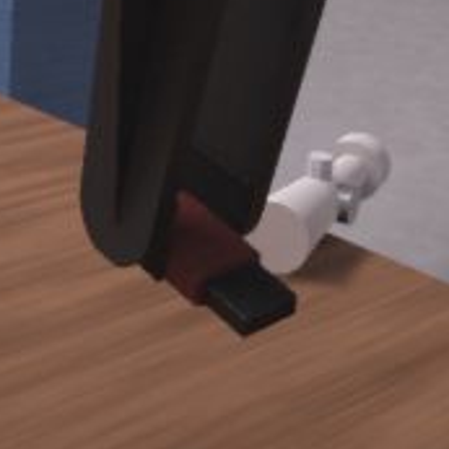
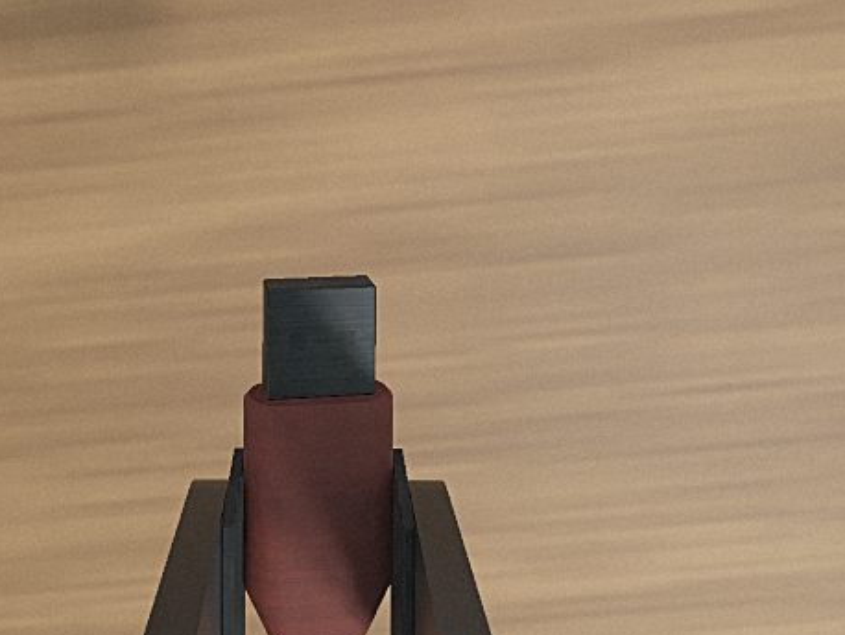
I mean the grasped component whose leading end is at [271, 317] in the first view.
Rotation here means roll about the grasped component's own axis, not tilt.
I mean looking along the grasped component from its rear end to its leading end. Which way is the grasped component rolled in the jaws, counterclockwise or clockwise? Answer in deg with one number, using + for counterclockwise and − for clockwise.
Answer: -9

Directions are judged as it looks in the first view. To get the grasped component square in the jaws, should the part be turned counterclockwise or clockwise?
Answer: clockwise
